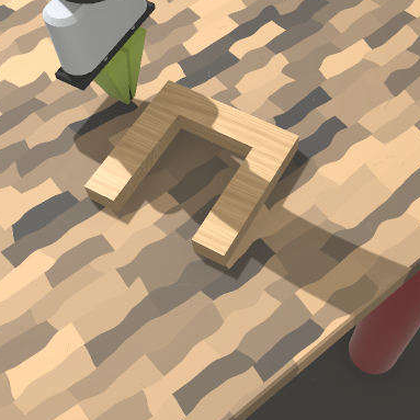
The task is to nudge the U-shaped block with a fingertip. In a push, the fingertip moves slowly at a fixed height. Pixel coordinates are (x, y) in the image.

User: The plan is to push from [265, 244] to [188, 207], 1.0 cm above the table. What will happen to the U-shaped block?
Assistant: It slides, and turns clockwise by about 20° (seen from above).
